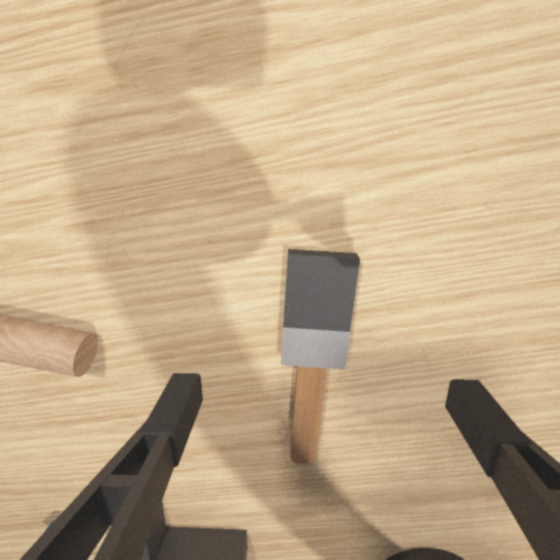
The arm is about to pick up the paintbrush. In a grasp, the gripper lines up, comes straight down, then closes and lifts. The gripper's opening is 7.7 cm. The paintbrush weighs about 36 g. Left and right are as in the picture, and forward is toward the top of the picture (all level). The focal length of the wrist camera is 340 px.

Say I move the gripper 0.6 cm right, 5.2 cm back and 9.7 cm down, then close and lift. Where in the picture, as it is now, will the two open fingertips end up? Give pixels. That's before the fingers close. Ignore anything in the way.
[256, 359] and [378, 361]

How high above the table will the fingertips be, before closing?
0.7 cm

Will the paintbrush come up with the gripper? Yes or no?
Yes

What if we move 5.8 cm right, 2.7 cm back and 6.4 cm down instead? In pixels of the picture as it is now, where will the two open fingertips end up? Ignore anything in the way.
[349, 355] and [501, 358]

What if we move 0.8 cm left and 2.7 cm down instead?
[199, 343] and [396, 347]

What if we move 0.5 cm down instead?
[206, 378] and [440, 383]

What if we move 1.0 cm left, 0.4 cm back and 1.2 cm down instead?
[183, 374] and [400, 379]
